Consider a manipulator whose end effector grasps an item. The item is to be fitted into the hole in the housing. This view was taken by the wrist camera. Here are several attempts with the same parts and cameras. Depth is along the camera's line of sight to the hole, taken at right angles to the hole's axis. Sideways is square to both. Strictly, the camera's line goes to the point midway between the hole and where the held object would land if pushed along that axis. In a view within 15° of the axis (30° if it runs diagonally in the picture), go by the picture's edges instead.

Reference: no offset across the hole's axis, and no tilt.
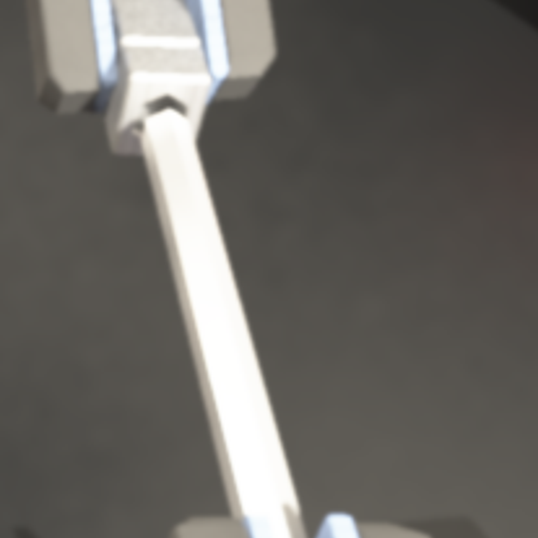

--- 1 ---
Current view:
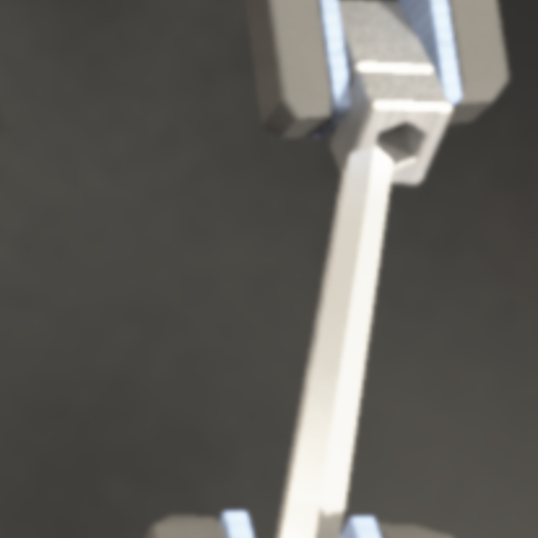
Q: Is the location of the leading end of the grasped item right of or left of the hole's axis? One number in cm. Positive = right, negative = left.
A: -0.3
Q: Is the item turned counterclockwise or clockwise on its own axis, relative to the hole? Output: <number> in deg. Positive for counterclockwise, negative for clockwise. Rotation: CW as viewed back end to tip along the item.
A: 0
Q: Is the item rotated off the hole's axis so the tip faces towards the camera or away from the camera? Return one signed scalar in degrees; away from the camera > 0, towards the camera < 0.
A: 13

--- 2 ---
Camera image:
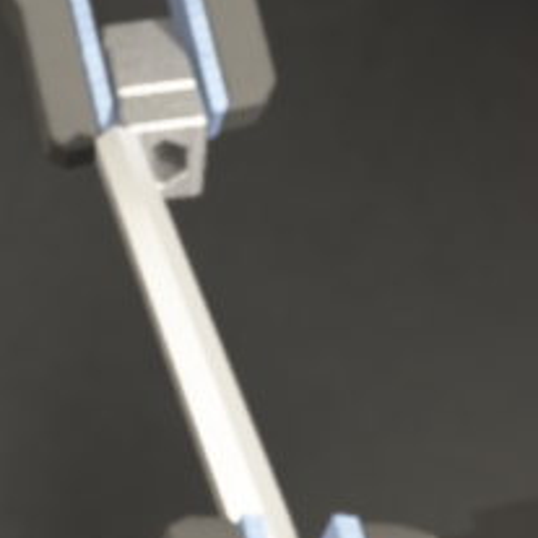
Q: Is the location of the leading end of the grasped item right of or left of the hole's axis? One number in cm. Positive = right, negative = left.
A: -0.5
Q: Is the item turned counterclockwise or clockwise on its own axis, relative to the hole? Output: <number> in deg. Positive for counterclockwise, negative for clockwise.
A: 2
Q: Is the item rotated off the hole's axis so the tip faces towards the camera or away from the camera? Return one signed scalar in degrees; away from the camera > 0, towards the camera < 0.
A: 0

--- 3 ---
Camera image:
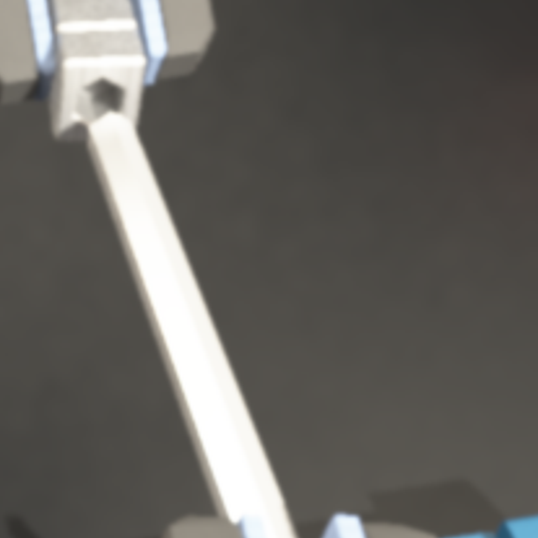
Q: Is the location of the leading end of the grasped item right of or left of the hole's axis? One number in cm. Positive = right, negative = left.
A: 0.0
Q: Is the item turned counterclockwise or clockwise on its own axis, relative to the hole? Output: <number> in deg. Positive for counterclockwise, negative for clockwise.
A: 4
